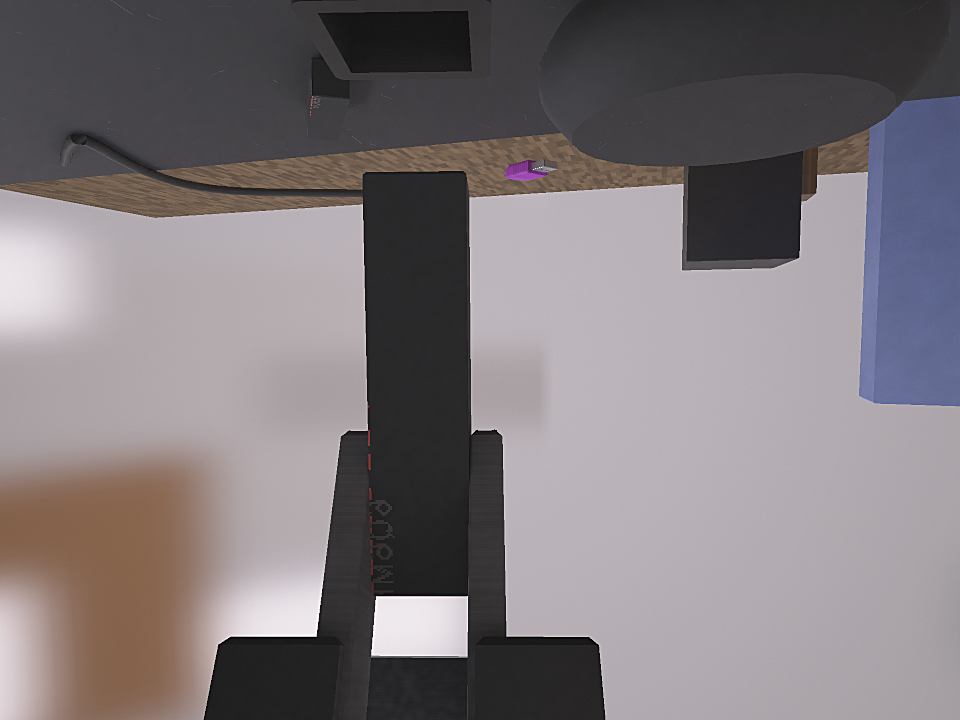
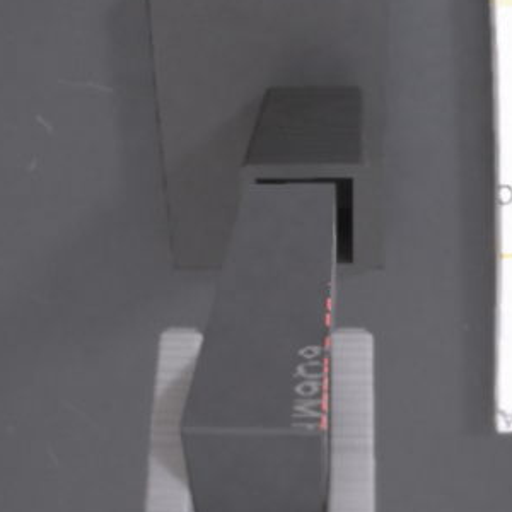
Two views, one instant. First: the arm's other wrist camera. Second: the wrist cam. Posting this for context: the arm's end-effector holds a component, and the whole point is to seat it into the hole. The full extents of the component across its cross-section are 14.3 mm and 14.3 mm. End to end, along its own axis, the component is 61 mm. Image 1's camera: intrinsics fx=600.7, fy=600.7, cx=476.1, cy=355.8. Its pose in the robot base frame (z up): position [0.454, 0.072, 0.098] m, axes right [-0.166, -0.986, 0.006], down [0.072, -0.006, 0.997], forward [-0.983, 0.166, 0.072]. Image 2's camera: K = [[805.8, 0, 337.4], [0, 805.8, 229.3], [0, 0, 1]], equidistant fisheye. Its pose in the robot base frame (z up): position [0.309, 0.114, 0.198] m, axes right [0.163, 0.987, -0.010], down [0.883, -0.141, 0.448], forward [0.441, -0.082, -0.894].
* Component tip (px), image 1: x=419, y=181
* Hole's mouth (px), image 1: x=403, y=45
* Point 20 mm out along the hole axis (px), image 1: x=405, y=196
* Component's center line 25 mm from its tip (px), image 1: x=422, y=349
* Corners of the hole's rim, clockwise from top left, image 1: x=317, y=12, x=468, y=10, x=471, y=71, x=351, y=72
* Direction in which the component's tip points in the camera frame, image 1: [-0.01, -1.00, -0.08]
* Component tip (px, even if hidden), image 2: x=292, y=222
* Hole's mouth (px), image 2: x=305, y=222
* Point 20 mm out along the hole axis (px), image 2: x=299, y=275
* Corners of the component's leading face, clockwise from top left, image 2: x=249, y=185, x=332, y=184, x=333, y=257, x=254, y=258
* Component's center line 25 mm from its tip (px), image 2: x=281, y=301
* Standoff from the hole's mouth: 16.3 mm
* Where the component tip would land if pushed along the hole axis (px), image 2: x=297, y=183
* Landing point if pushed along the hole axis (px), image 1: x=418, y=69
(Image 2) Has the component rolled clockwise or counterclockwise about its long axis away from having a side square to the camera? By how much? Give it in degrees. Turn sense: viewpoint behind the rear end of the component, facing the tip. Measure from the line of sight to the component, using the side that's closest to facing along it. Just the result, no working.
10 degrees counterclockwise
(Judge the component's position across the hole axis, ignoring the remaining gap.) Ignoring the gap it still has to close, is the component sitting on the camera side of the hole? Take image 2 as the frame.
Yes
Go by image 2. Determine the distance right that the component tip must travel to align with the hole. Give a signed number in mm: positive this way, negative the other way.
+2.3
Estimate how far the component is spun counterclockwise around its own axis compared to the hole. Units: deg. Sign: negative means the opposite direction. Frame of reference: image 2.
0
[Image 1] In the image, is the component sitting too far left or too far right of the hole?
Right
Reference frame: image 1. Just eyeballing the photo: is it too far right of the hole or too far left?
It's too far right.
